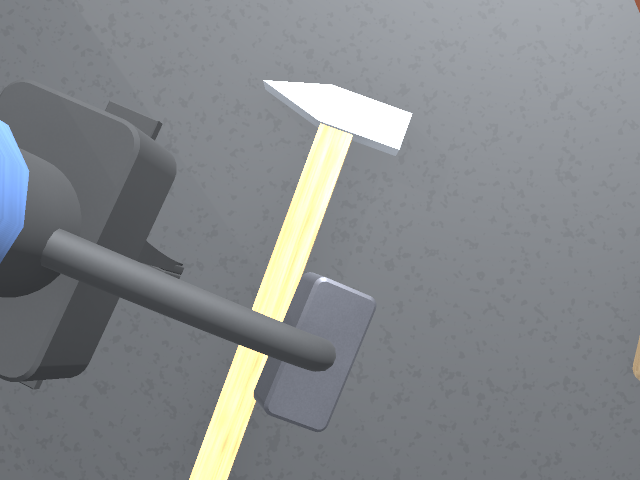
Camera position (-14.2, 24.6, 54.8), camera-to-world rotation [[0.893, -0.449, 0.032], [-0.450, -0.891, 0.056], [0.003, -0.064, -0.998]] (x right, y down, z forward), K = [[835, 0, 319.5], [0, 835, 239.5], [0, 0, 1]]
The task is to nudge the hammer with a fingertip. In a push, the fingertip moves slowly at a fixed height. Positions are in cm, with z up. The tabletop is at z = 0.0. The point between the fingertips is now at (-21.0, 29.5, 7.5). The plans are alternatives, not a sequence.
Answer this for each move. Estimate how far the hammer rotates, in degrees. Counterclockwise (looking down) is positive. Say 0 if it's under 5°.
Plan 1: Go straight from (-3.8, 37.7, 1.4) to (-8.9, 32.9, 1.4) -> 0
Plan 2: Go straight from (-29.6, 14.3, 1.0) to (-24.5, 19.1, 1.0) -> 0
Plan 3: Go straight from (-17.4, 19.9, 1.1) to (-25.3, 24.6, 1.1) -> -20
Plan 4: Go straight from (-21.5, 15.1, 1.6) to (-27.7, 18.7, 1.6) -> -10
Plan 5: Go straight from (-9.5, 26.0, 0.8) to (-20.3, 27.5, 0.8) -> -23
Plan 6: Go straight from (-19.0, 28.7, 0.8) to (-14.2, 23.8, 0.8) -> 22
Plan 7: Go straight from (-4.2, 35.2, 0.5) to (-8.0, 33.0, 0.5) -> 0
